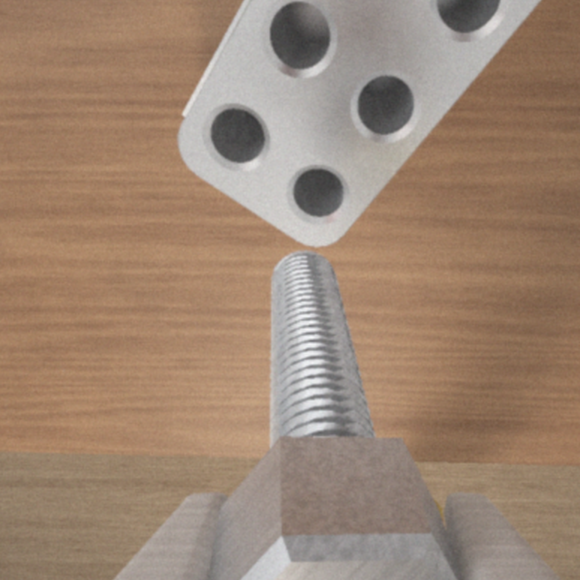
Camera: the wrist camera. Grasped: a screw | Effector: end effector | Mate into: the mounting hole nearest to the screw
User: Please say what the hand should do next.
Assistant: Tilt the screw's back end 7 degrees to the left and 8 degrees further from the camera, pivoting on its tip. Shift the screw 1.1 mm further from the camera. Then guide it straight in.
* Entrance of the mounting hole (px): (318, 195)
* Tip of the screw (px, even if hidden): (304, 278)
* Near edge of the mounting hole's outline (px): (322, 171)
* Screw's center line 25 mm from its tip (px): (310, 330)
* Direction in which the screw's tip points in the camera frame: [-0.10, -0.47, 0.87]
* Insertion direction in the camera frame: [0.04, -0.58, 0.81]
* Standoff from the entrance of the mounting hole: 53.9 mm
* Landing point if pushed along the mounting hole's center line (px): (318, 192)
